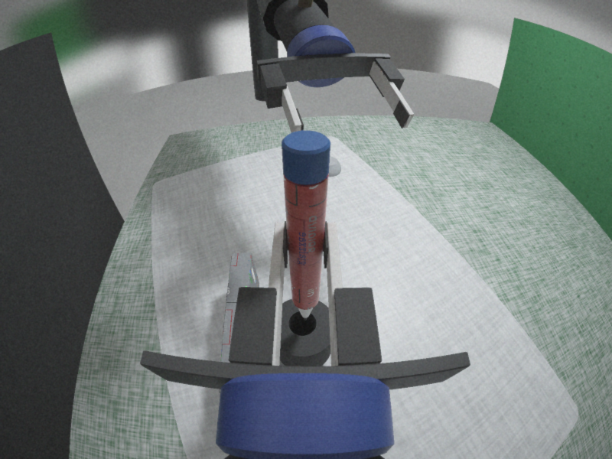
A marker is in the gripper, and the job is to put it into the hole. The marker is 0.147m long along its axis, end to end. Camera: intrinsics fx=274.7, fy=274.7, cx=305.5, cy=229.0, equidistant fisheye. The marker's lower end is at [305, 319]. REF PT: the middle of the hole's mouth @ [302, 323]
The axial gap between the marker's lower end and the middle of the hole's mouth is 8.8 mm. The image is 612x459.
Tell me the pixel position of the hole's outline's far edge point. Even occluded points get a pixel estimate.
[302, 311]
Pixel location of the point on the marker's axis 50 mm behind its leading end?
[305, 285]
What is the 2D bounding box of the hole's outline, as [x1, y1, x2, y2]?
[288, 311, 316, 335]
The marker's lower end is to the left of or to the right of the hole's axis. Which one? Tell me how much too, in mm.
right, 2.4 mm
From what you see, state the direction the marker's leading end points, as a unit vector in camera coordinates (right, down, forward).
[0.00, 0.69, 0.73]
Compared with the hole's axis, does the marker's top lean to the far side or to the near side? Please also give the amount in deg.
near side, 1°
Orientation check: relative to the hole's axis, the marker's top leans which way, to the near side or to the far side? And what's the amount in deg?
near side, 1°
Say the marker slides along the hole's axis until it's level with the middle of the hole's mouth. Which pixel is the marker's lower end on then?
[305, 324]
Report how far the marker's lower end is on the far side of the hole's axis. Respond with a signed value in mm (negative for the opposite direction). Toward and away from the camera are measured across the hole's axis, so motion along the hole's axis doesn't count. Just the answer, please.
-1.0
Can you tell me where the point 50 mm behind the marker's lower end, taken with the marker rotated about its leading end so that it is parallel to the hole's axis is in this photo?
[304, 284]
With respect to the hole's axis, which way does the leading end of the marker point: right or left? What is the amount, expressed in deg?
left, 1°
